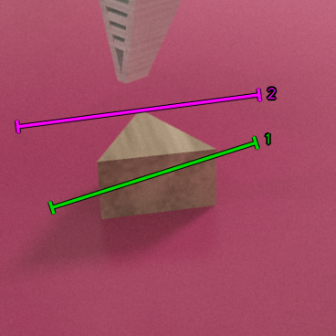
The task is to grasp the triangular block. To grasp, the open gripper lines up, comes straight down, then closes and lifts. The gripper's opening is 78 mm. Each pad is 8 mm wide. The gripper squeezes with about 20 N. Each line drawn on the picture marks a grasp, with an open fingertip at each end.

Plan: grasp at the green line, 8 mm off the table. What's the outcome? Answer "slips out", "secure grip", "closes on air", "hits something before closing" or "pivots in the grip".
secure grip
